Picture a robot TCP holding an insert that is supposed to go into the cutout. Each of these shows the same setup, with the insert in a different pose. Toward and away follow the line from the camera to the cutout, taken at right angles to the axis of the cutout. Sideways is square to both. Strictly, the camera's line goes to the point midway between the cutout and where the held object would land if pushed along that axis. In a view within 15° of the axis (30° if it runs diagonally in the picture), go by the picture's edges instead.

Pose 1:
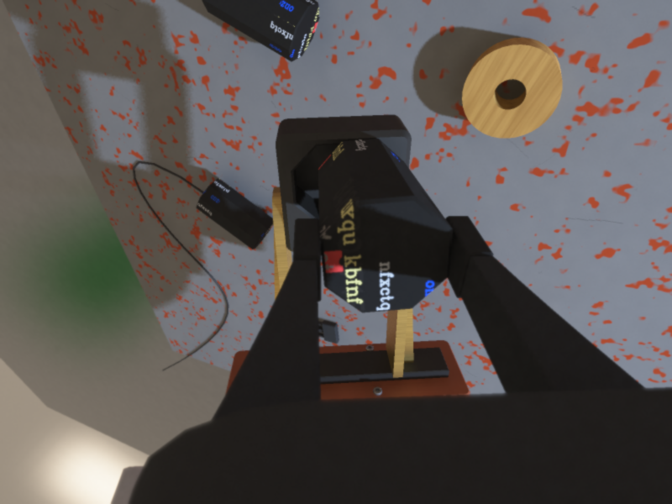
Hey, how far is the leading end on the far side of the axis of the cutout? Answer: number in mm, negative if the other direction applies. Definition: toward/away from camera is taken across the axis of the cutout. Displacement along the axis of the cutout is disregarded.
-0.7
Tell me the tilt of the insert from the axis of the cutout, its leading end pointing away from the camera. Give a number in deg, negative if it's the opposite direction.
7
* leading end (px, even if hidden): (361, 181)
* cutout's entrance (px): (336, 186)
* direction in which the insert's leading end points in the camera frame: [-0.03, -0.47, 0.88]
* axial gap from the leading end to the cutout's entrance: 2.0 mm

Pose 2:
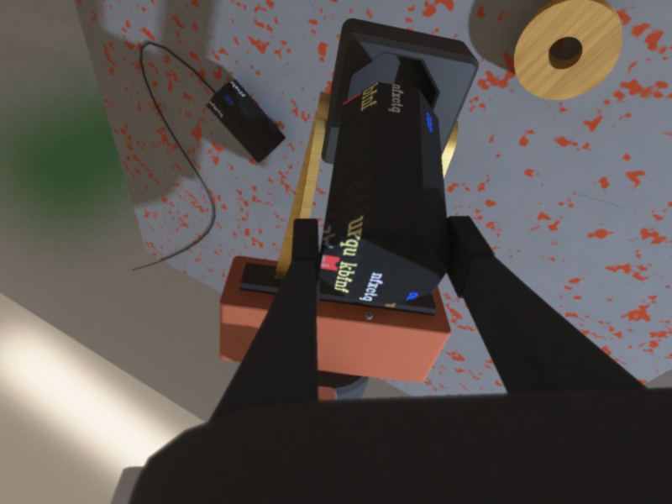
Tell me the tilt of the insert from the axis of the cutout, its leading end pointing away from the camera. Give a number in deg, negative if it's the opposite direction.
-9
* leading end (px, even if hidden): (386, 126)
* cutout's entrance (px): (390, 102)
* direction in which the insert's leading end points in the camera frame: [0.11, -0.80, 0.59]
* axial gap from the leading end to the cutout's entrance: 19.6 mm

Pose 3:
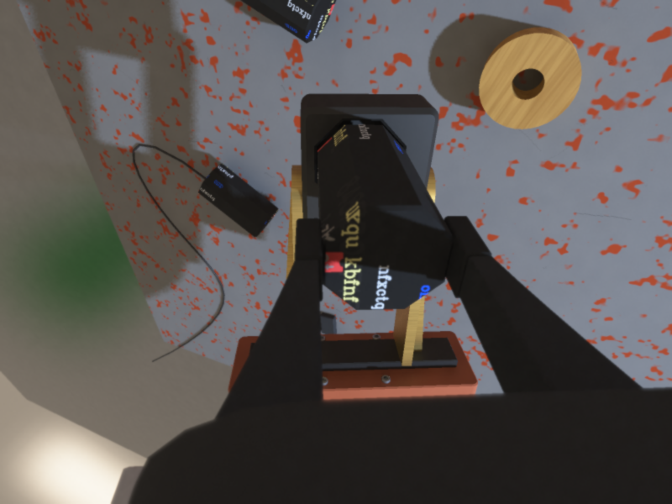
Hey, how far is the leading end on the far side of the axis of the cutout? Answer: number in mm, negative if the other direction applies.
0.0
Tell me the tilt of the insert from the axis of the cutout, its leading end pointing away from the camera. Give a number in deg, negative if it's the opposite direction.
0
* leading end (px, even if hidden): (360, 167)
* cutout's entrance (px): (359, 164)
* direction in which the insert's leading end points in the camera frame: [-0.05, -0.57, 0.82]
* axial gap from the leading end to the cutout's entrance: 2.7 mm

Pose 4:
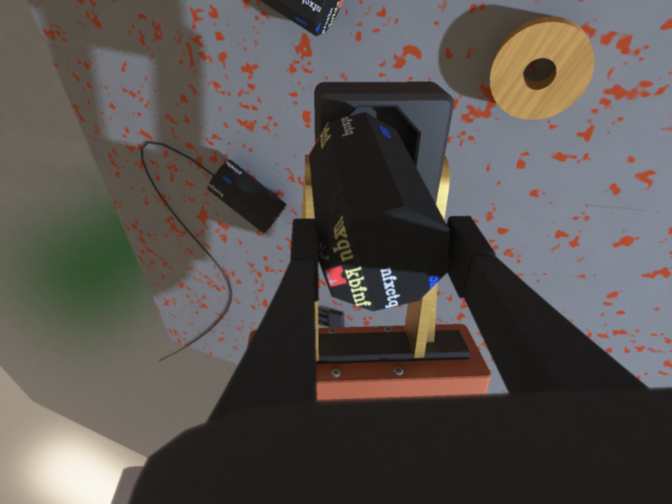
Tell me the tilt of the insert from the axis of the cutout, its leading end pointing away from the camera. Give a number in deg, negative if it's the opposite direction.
-5
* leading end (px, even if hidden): (355, 157)
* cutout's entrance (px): (373, 151)
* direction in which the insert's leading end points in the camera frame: [-0.08, -0.63, 0.77]
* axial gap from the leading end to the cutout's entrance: 5.1 mm

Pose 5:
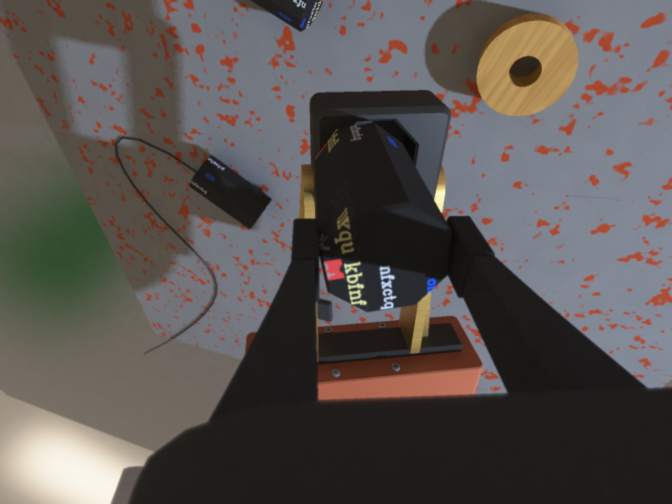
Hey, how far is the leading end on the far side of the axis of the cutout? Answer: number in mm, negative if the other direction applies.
-2.2
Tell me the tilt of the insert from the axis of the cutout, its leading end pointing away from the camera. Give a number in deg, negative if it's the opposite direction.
5
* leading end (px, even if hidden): (360, 167)
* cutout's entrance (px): (372, 163)
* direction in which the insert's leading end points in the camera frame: [-0.05, -0.57, 0.82]
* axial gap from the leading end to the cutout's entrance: 2.3 mm

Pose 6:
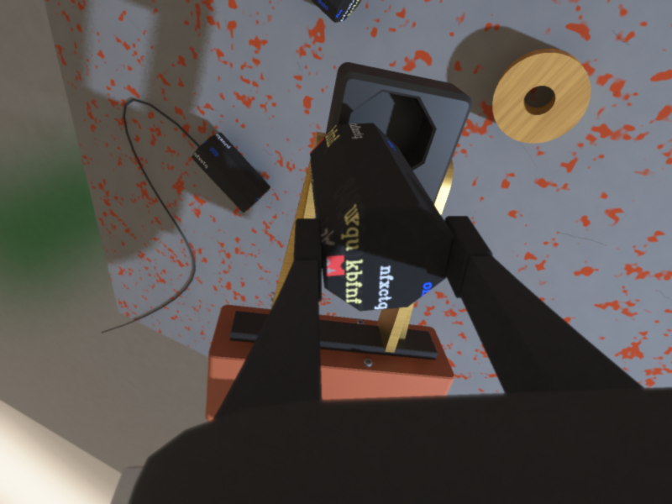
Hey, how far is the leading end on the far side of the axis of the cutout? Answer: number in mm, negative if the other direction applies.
1.1
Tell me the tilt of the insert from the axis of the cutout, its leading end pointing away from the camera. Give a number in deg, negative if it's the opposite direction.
-2
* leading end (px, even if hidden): (353, 166)
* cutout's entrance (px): (388, 139)
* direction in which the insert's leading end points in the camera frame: [-0.09, -0.57, 0.81]
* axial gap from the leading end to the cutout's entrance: 9.8 mm

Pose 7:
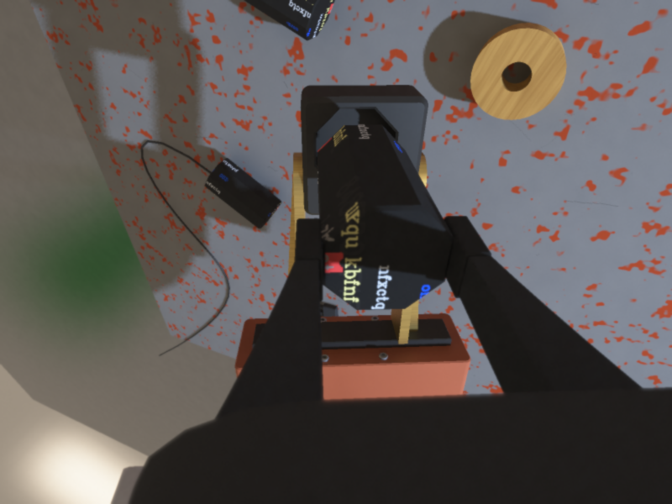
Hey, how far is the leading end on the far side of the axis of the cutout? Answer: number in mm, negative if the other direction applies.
0.0
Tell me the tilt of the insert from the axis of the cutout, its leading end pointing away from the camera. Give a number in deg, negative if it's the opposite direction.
0
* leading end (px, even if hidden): (360, 167)
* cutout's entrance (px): (355, 149)
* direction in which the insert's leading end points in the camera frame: [-0.05, -0.57, 0.82]
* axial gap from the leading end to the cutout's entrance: 18.6 mm

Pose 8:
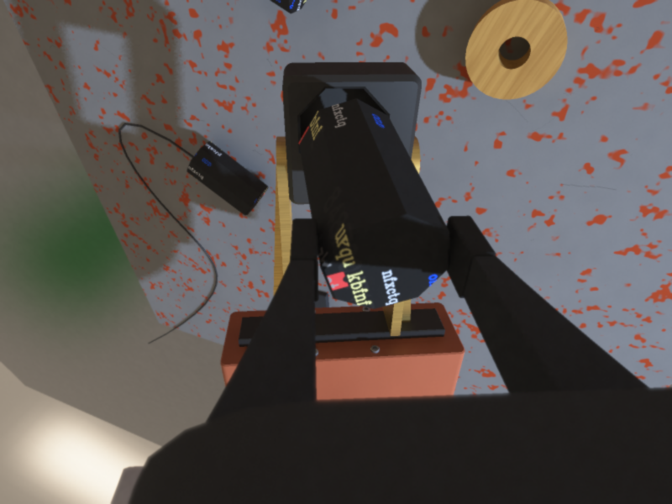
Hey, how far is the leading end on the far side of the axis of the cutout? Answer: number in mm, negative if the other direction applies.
0.0
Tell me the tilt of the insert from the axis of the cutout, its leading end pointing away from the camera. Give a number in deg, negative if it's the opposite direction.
-9
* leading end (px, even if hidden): (346, 144)
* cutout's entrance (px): (343, 133)
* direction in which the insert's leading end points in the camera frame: [-0.15, -0.70, 0.70]
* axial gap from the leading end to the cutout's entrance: 10.8 mm
